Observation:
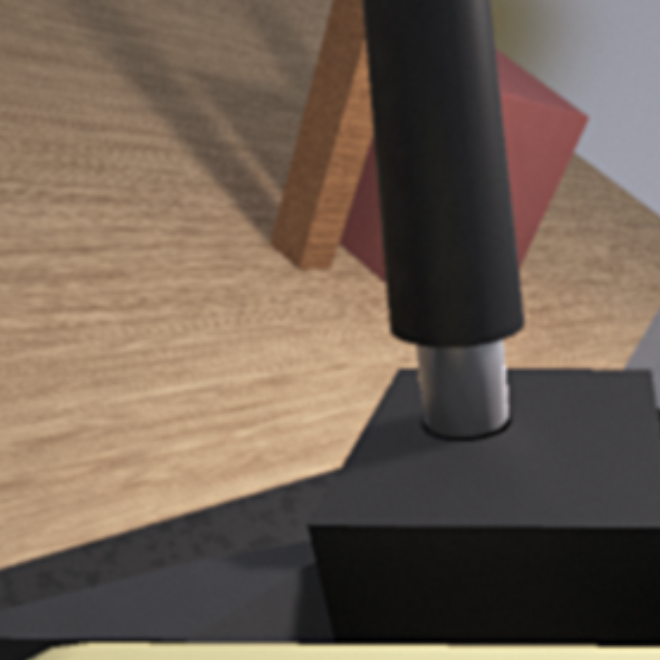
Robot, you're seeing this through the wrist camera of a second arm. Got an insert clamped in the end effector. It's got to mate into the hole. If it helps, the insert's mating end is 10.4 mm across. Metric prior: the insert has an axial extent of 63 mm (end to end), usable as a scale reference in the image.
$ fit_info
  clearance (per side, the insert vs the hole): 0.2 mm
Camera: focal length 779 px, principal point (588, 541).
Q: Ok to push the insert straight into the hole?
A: Yes. It's lined up and straight, so push it straight in.
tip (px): (466, 419)
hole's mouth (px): (466, 421)
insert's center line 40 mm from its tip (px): (430, 40)
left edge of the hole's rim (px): (422, 424)
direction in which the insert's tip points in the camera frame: [0.00, 0.83, 0.55]
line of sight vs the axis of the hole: 65°
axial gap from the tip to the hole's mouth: 0.2 mm
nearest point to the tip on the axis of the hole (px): (466, 420)
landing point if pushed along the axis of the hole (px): (467, 420)
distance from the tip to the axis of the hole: 0.2 mm
